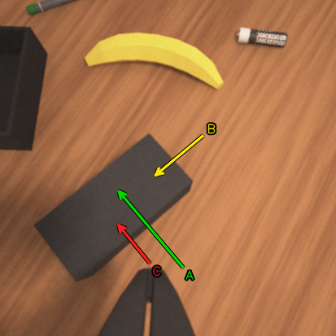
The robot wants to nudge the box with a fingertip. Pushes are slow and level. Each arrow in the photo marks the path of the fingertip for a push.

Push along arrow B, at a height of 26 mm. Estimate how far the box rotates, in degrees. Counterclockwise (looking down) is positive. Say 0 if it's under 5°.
0

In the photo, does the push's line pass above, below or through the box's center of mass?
Through it

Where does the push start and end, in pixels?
From [202, 136] to [156, 174]
